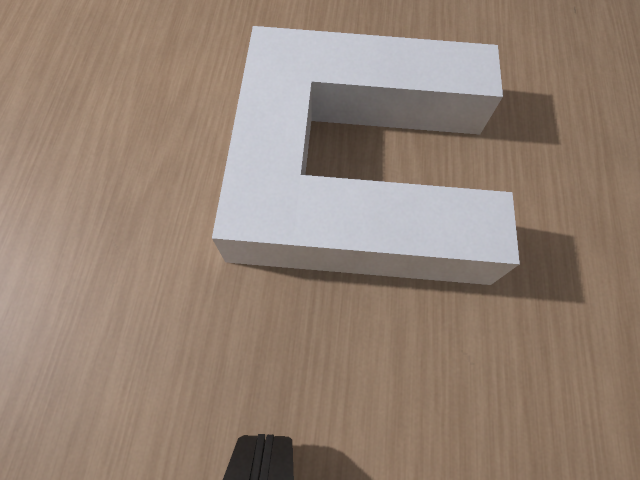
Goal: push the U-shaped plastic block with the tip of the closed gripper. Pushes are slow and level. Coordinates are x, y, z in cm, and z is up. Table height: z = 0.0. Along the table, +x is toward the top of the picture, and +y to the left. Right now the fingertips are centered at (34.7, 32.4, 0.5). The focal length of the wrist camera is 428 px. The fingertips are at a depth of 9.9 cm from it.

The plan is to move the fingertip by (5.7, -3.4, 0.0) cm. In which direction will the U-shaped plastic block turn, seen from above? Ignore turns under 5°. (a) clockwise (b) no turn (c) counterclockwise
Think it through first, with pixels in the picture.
The push goes from (266, 446) to (395, 224).
In the picture, it goes mostly up.
The center of mass is at (350, 148). Projected to the push's height, it's at (349, 155).
The push's line passes right of the center of mass.
Pushing up, right of the center of mass, turns it counterclockwise.
Answer: c
